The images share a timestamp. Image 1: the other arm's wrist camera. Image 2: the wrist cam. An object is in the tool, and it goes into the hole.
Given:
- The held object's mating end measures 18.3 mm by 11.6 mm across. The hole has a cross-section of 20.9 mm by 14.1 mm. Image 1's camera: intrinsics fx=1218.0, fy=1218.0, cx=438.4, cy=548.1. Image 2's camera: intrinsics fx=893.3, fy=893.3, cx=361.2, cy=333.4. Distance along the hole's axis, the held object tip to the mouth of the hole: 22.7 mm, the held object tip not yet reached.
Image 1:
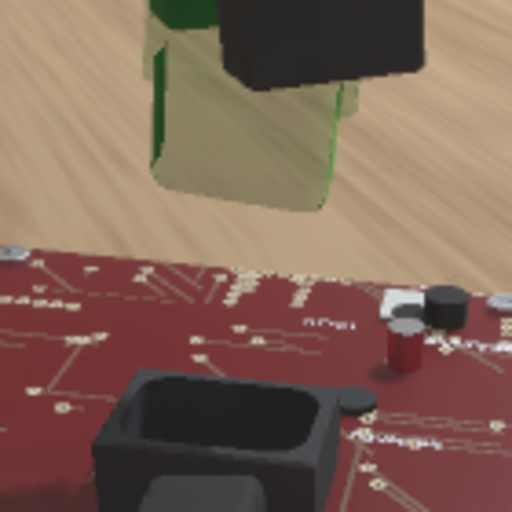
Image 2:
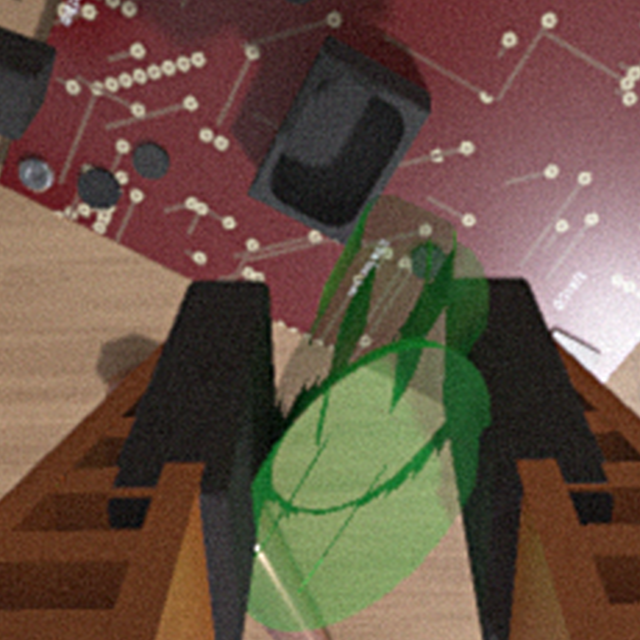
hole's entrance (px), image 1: (221, 412)
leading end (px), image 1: (243, 183)
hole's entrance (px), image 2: (335, 155)
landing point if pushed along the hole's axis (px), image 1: (248, 371)
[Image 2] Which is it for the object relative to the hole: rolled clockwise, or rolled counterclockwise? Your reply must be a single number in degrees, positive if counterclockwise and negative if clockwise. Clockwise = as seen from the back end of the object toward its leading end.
4
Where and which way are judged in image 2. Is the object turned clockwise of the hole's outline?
No.
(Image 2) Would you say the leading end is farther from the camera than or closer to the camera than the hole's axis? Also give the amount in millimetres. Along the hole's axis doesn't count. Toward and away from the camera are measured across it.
farther, 4.4 mm
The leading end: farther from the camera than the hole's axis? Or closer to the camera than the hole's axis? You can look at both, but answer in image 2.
farther
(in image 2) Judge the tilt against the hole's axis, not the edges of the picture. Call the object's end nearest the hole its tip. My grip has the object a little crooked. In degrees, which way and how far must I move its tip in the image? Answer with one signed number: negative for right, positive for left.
2°
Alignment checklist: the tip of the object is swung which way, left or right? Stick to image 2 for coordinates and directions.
right
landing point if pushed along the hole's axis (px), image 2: (392, 193)
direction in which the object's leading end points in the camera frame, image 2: [0.11, -0.59, 0.80]
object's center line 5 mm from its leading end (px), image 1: (246, 136)
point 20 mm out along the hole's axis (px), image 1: (213, 241)
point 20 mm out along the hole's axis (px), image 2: (322, 210)
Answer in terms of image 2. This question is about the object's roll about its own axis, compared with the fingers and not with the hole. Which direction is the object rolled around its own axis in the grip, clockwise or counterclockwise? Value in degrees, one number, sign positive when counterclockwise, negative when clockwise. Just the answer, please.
-25
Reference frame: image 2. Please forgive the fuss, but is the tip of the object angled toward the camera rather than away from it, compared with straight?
Yes
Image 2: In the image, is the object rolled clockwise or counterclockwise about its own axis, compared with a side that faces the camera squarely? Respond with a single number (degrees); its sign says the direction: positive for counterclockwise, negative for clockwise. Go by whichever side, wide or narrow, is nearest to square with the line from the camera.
-18
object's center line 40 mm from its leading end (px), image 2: (350, 500)
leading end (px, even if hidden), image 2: (387, 262)
